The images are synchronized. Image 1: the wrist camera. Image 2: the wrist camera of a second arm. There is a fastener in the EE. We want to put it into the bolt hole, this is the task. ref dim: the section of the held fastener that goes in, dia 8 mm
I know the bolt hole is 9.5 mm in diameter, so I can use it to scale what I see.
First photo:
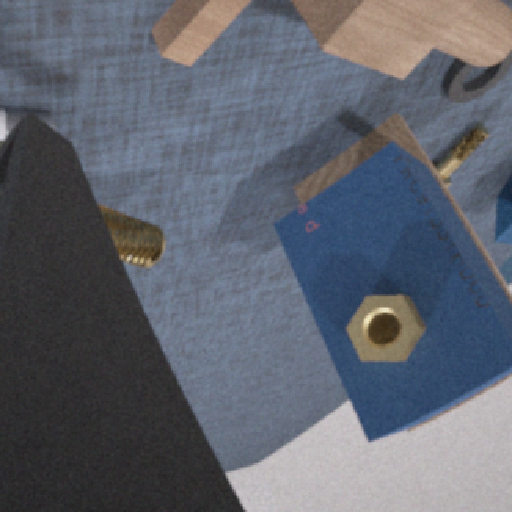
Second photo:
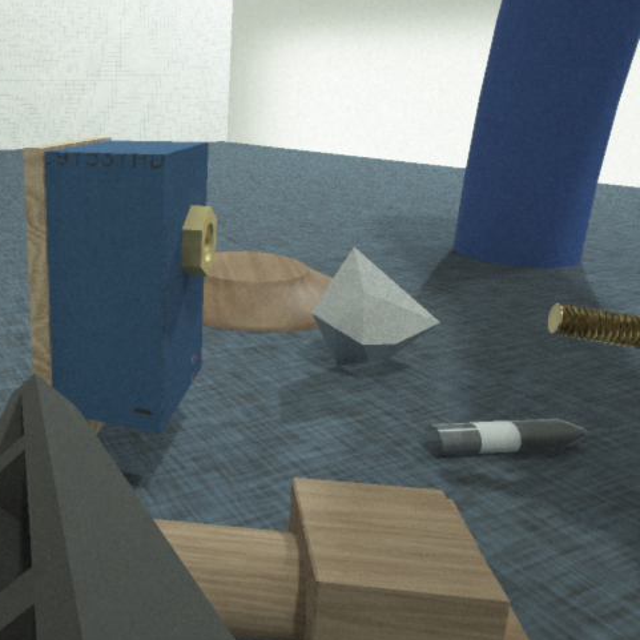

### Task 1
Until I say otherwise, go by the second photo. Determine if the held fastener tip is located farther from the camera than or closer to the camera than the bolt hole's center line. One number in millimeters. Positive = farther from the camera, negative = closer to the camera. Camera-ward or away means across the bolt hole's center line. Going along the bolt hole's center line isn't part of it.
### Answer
5

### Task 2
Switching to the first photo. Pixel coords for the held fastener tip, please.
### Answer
[149, 246]

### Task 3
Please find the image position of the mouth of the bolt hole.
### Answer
[381, 328]

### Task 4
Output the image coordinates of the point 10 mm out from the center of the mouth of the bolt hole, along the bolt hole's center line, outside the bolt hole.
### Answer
[367, 327]

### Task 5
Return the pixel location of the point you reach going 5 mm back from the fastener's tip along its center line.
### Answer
[128, 239]

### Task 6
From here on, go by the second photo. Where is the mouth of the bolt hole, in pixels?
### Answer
[209, 242]

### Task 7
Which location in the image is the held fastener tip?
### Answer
[554, 318]

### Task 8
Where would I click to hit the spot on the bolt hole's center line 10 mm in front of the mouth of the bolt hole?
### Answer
[243, 244]

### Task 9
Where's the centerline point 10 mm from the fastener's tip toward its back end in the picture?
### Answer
[603, 326]

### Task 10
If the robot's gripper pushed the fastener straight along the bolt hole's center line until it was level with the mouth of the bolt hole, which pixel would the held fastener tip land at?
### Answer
[208, 282]

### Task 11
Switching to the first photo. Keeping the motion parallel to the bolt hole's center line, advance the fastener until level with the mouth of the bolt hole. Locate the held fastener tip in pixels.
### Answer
[358, 292]
